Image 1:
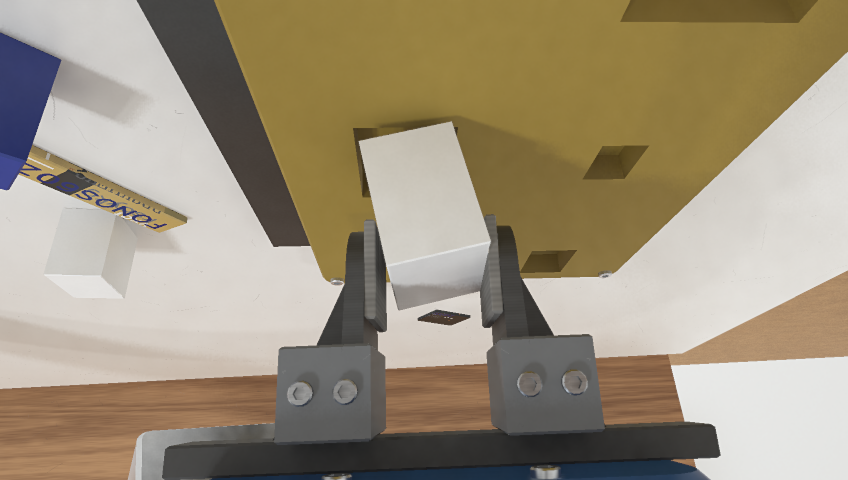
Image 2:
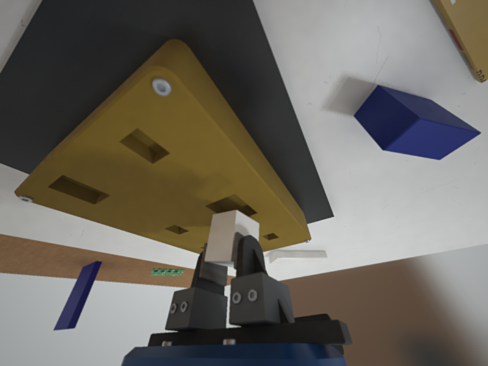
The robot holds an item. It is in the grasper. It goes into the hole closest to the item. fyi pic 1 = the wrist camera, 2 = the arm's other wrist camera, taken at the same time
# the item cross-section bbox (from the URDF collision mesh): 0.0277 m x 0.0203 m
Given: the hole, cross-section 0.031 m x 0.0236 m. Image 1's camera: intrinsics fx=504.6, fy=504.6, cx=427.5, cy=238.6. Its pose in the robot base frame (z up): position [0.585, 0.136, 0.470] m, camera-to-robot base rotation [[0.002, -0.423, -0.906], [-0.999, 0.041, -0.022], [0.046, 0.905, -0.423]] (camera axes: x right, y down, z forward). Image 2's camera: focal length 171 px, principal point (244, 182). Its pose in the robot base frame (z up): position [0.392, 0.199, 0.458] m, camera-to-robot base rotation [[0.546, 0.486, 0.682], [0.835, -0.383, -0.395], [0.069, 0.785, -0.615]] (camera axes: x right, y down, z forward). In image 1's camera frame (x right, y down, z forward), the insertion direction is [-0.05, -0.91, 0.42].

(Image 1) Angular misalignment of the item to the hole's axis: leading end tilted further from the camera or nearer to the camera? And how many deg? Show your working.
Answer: Leading end at (409, 166)
20 mm back along its center line: (428, 240)
If it were straight, that would be at (411, 243)
The difference has a component of 0.6 px nearer to the camera
At about 1.9 px/mm, that's 0.6 / 1.9 = 0.3 mm
Its rear end leans asin(0.3 / 20) = 1° that way, so its leading end points further from the camera
Answer: 1° further
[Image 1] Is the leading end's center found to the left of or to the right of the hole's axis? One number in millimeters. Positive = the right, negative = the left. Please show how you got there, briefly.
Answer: Leading end at (409, 166), hole at (405, 166)
Gap along the axis ≈ 4.3 mm
Pushed straight in, it lands at (408, 151)
Its miss has a component of 3.6 px to the right
Scale that way ≈ 4.06 px/mm
Offset = 3.6 / 4.06 = 0.9 mm
Answer: 0.9
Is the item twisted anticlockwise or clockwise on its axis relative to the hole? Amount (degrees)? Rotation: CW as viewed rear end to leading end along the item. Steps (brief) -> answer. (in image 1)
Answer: Across its leading end, its midline runs from (367, 175) to (450, 157)
Matched to the hole, that would run from (366, 173) to (450, 159)
So it's rolled about 4° anticlockwise
Answer: 4° anticlockwise
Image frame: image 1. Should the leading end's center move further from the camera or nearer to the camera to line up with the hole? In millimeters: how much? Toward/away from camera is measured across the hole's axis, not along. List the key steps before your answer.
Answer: Image 1: leading end at (409, 166), hole at (405, 166)
Image 2: leading end at (236, 218), hole at (232, 209)
Let g be the gap along the axis, d the offset away from image 1's camera, and s the offset to the right in image 1
s ≈ 0.9 mm
In image 1 it looks 0.2 mm out along the axis: 0.84 g + 0.55 d = 0.2
In image 2 it looks 6.5 mm out along the axis: 0.87 g - 0.4 d + 0.28 s = 6.5
Solving: g = 4.3 mm, d = -6.2 mm
Answer: 6.2 mm further
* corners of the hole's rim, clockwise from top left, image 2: (204, 205), (234, 193), (257, 213), (231, 222)
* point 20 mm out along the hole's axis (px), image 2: (233, 237)
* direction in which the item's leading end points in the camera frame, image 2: [0.08, -0.85, 0.52]
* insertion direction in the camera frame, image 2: [-0.07, -0.79, 0.62]
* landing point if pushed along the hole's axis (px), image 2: (236, 213)
